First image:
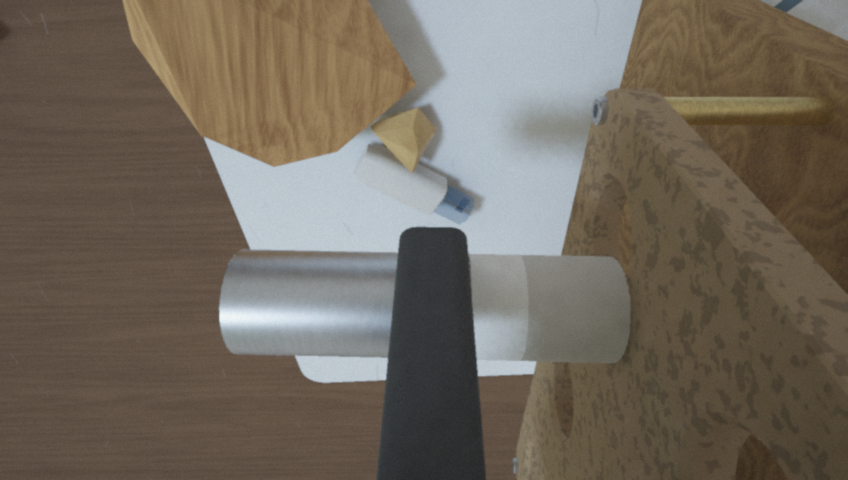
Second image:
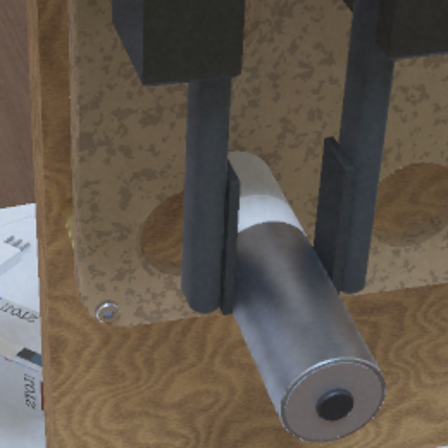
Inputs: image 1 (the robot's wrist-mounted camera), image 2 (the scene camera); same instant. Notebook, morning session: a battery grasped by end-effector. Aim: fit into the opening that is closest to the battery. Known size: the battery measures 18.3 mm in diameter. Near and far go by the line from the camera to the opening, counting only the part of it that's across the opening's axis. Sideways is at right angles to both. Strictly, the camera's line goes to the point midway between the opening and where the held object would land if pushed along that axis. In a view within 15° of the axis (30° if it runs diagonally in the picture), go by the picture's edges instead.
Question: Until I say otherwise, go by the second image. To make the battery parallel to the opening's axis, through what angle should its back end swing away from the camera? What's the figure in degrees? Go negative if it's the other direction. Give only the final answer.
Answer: -0.3
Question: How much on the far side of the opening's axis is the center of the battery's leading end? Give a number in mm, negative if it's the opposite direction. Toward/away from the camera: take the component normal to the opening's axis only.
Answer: -7.0
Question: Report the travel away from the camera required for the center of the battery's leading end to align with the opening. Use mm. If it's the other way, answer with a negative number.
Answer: +7.0
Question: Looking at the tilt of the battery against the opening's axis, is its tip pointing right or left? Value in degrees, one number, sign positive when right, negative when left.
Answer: +0.8
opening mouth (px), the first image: (604, 238)
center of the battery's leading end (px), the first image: (611, 309)
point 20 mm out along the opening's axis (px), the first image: (495, 238)
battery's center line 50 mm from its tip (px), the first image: (325, 302)
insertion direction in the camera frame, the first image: [1.00, 0.01, -0.02]
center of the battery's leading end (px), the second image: (228, 189)
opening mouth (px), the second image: (191, 237)
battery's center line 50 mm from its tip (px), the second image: (305, 345)
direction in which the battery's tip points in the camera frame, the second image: [-0.20, -0.60, 0.77]
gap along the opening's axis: 0.3 mm
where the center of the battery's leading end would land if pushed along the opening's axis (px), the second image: (227, 188)
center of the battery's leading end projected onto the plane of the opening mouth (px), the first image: (612, 309)
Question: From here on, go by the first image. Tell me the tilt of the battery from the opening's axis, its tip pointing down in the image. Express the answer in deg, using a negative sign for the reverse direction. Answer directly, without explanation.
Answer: +0.8
